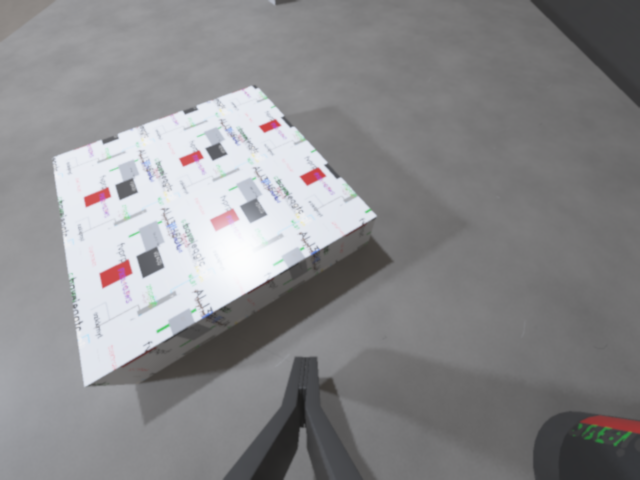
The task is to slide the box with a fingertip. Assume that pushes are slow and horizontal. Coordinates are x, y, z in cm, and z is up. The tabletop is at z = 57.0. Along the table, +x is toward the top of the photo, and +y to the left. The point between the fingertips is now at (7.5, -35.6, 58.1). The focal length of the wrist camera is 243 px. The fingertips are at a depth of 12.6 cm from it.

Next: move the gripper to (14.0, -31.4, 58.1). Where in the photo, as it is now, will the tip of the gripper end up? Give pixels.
(245, 260)

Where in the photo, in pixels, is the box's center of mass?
(209, 200)

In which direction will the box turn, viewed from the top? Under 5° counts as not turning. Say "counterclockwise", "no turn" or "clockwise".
no turn
